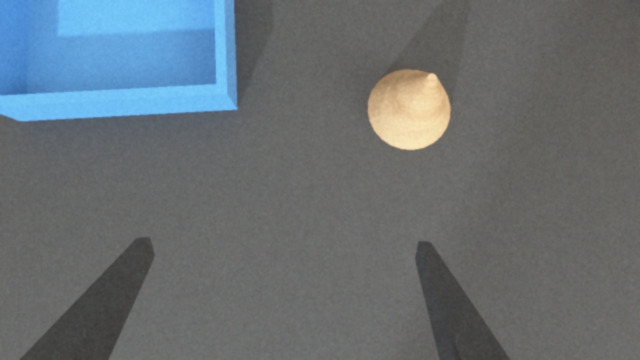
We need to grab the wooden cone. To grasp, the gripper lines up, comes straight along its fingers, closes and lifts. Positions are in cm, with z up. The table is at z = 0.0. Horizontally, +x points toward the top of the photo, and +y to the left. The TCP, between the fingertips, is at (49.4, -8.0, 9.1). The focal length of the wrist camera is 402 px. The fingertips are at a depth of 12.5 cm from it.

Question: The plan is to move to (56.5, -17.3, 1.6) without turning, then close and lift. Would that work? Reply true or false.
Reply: false

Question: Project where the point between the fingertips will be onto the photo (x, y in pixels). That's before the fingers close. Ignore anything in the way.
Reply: (476, 104)

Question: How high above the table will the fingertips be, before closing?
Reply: 1.6 cm
